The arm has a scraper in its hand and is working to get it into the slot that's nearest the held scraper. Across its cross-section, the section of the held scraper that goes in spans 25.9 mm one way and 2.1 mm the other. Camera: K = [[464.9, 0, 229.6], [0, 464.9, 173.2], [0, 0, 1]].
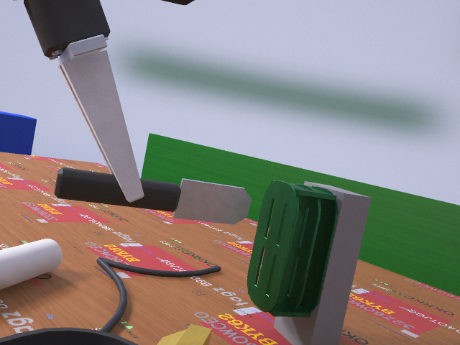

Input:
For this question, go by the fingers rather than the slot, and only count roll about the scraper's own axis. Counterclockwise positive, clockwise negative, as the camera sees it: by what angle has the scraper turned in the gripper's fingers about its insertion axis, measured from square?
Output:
-9°

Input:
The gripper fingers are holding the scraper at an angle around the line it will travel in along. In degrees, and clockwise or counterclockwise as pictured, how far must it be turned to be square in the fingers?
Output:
9 degrees, counterclockwise

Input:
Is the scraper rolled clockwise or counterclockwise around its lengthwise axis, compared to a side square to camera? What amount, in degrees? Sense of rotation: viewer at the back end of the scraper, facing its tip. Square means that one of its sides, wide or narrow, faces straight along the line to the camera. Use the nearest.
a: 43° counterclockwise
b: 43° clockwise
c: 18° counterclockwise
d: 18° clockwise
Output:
d

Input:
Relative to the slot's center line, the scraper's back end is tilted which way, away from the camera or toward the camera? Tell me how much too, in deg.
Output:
0°

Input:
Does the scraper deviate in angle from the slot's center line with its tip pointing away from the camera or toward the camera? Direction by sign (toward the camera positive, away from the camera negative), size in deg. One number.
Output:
0

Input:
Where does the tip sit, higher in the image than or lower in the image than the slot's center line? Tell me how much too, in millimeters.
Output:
Higher, 5.5 mm

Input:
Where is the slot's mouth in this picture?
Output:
(269, 218)

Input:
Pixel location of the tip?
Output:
(249, 207)

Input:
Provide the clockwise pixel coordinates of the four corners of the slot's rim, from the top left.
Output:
(272, 198), (274, 199), (266, 238), (264, 237)

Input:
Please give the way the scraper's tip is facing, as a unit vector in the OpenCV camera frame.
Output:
[0.90, 0.15, 0.42]

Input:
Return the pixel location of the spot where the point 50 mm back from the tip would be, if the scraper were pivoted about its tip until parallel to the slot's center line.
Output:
(179, 198)

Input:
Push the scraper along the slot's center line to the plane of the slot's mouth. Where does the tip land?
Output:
(271, 210)
